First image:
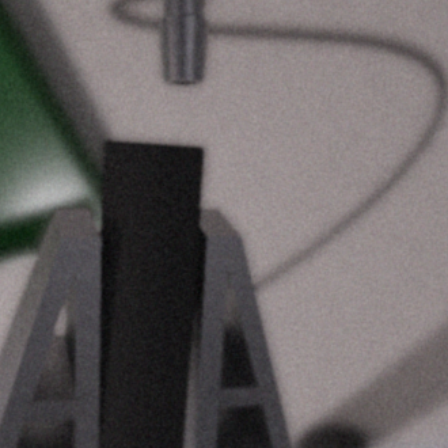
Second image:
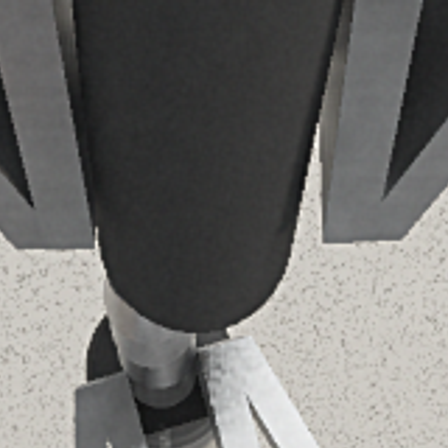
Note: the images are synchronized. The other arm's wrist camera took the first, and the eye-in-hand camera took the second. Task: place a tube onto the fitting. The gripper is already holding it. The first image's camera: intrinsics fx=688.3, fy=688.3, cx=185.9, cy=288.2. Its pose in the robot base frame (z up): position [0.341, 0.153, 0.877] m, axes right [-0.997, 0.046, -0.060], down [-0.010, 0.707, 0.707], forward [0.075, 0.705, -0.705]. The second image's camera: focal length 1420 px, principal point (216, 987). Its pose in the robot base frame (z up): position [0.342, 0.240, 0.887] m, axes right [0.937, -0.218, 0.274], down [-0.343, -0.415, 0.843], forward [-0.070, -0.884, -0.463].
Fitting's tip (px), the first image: (183, 83)
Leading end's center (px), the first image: (154, 142)
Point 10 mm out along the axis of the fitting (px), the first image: (183, 183)
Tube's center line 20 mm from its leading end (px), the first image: (143, 334)
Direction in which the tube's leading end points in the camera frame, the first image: [0.07, -0.98, -0.21]
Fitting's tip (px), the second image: (143, 267)
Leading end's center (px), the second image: (195, 234)
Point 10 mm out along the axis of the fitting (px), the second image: (132, 205)
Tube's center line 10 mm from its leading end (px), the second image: (199, 137)
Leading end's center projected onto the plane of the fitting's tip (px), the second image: (196, 268)
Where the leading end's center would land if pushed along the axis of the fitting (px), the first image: (154, 81)

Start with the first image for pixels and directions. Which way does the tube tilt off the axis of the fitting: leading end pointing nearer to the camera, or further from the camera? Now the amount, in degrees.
Nearer, 5 deg

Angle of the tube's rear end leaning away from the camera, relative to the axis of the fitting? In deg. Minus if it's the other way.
5

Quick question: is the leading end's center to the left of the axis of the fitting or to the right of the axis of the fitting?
Left

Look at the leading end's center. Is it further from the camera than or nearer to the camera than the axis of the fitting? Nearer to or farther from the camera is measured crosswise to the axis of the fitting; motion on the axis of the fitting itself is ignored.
Nearer

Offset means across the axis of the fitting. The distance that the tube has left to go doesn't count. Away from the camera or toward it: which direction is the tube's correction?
Away from the camera.

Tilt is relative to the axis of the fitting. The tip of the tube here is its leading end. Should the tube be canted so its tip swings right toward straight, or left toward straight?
Left

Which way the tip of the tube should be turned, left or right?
It should be turned to the left.

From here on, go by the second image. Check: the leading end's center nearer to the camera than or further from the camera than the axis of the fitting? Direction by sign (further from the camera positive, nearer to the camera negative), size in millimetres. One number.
-0.4

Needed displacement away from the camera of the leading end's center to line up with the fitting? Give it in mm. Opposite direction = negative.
0.4
